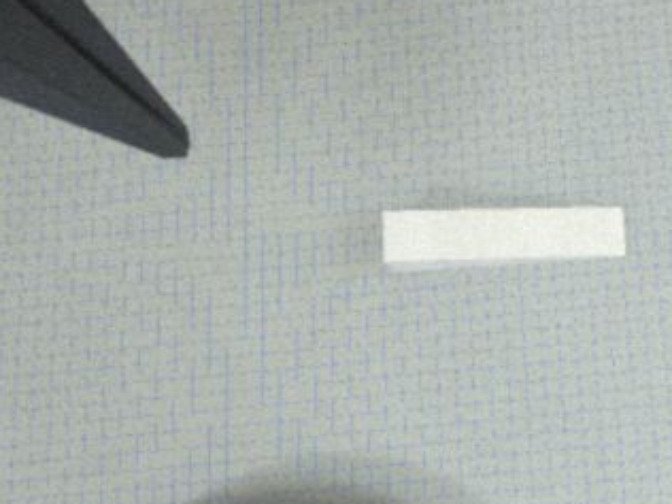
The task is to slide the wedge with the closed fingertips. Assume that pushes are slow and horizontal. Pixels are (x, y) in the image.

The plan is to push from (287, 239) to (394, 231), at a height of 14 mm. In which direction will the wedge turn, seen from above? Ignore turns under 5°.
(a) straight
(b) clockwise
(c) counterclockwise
a
